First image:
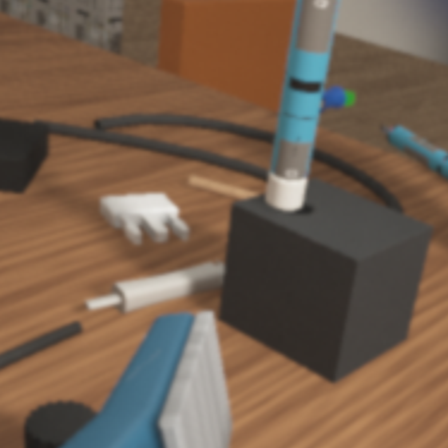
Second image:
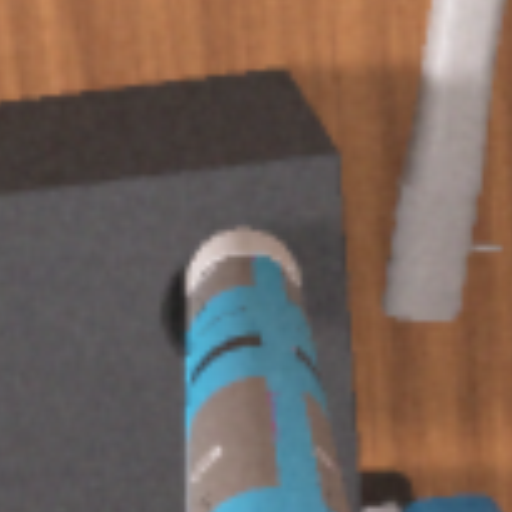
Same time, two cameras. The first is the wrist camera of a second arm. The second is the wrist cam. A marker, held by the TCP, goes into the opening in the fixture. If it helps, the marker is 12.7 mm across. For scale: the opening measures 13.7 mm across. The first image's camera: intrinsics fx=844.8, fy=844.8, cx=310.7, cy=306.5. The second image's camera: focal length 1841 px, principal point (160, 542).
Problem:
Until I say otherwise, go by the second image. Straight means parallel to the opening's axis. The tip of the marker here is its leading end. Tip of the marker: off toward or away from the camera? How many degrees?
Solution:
Away, 4°

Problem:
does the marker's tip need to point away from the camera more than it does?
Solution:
no

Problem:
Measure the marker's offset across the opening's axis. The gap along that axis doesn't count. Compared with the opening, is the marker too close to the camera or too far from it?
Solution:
Too close

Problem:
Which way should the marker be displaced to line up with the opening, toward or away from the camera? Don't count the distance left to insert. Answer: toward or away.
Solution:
away

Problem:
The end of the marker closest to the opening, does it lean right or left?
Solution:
It leans right.

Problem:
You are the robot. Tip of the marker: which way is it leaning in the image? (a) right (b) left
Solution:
a

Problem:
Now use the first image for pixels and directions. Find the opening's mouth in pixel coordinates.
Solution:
(294, 206)

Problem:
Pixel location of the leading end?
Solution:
(283, 203)

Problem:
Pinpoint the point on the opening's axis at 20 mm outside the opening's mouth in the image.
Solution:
(302, 151)

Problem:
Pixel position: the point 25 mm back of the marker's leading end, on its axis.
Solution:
(294, 136)

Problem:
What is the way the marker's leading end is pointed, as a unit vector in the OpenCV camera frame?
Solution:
[-0.17, 0.82, 0.55]

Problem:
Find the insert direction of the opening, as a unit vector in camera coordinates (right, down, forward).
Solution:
[-0.15, 0.87, 0.47]

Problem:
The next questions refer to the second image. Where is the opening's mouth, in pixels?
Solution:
(226, 311)

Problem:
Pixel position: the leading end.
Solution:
(242, 281)

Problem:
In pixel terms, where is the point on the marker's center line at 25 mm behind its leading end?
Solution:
(249, 345)

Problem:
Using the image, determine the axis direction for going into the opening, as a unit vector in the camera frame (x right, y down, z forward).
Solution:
[-0.07, -0.44, 0.90]

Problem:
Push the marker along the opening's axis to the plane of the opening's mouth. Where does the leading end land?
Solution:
(241, 278)

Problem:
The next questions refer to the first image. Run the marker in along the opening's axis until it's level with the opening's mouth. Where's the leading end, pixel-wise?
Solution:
(283, 206)
